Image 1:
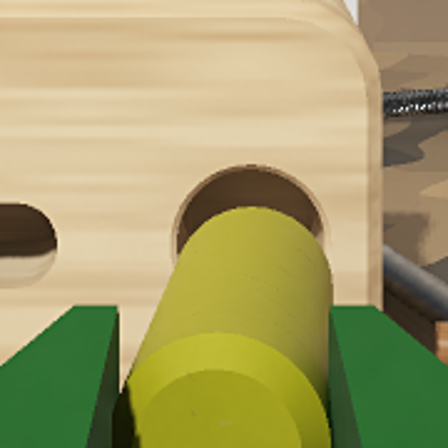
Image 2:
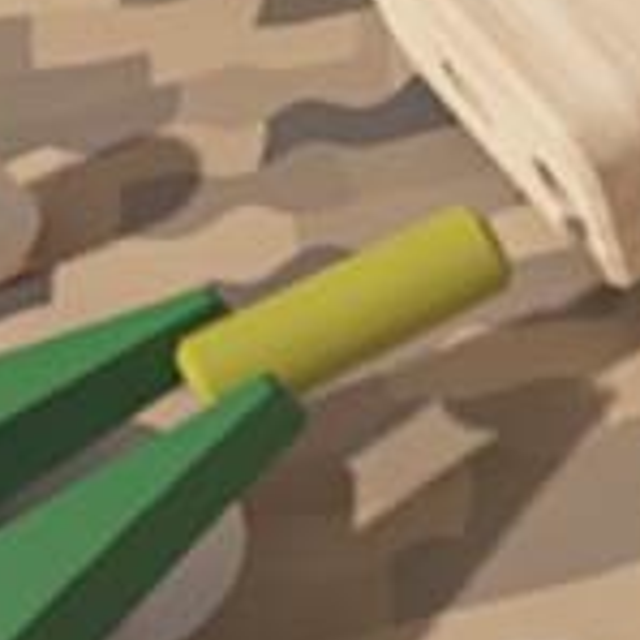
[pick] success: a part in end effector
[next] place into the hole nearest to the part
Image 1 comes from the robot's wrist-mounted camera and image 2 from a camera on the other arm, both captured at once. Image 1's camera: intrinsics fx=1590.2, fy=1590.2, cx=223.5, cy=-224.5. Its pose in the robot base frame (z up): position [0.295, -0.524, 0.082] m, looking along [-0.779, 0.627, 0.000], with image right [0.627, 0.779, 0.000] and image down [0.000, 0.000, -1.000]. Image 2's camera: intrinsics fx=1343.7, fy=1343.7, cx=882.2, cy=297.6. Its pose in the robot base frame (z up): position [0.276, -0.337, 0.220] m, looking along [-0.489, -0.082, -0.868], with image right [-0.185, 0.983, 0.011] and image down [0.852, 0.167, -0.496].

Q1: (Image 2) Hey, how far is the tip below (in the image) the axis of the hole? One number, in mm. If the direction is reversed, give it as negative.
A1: 0.1
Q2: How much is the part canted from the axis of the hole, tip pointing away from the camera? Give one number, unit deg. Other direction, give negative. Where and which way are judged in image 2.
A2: 1.1
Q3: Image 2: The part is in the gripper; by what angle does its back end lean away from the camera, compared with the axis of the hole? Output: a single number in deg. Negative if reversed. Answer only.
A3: -1.1
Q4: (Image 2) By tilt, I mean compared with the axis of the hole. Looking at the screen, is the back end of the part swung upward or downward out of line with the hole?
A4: upward
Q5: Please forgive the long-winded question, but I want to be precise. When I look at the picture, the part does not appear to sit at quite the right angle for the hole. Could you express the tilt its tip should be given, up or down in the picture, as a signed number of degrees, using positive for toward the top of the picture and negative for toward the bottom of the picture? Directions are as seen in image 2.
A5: +5.7°
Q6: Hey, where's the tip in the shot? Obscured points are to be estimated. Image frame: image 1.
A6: [254, 283]
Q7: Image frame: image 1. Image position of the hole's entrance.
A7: [251, 245]
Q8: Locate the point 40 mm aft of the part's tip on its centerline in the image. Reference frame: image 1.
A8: [226, 411]
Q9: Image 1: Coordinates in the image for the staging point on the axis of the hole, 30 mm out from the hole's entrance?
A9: [256, 342]
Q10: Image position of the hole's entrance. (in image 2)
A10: [560, 200]
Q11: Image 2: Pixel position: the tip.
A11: [494, 242]
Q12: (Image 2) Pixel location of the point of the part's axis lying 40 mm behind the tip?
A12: [261, 360]
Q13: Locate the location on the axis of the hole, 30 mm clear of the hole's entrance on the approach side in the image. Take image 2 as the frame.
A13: [405, 299]
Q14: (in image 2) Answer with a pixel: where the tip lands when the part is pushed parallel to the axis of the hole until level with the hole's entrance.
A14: [560, 200]
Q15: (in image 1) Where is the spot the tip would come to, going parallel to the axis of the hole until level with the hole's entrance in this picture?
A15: [251, 245]
